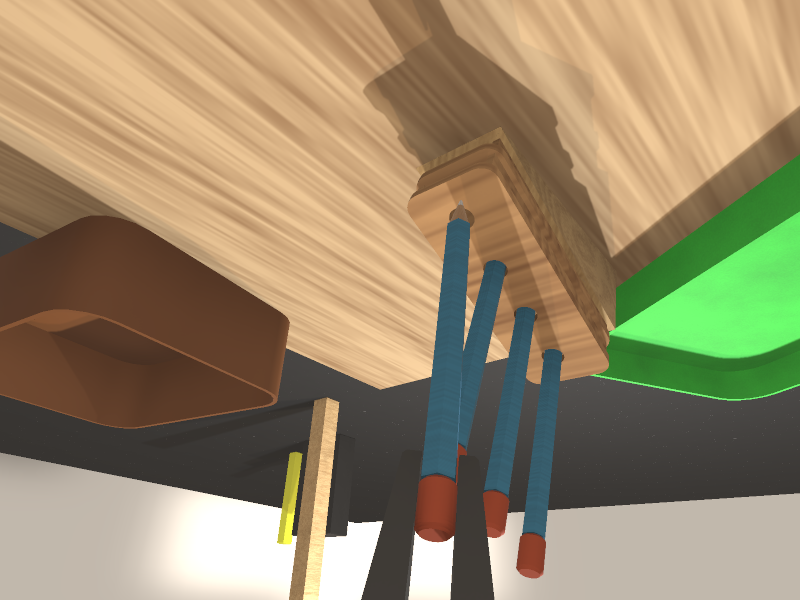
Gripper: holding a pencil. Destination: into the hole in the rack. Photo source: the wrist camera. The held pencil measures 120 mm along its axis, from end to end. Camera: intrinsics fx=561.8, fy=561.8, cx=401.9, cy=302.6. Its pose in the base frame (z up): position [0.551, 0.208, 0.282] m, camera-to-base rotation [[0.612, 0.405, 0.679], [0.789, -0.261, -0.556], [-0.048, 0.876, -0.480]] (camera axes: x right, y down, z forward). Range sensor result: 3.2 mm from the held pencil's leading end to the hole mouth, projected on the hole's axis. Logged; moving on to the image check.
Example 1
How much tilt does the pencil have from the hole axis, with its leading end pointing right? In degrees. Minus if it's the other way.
-9
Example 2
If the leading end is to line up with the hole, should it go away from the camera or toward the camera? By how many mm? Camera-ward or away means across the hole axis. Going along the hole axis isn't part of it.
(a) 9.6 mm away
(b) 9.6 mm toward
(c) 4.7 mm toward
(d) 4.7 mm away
a
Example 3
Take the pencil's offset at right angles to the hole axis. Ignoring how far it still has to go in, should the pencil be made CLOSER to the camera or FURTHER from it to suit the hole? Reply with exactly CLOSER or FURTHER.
FURTHER
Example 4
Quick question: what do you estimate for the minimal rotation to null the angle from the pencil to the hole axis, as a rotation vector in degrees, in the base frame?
[6, -6, 2]
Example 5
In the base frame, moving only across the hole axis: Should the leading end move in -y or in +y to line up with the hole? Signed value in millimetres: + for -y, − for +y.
+5.4
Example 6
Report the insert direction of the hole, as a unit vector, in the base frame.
[0.36, 0.00, -0.93]
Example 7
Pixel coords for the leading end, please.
(461, 201)
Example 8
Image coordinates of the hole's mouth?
(461, 218)
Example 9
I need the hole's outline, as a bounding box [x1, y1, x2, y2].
[448, 207, 474, 229]
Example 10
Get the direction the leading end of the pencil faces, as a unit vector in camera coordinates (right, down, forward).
[0.12, -0.71, 0.70]
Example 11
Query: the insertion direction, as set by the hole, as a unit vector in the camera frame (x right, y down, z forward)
[0.26, -0.67, 0.69]
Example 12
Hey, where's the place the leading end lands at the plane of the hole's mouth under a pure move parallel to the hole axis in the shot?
(462, 196)
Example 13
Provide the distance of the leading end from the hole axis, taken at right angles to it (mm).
9.9 mm
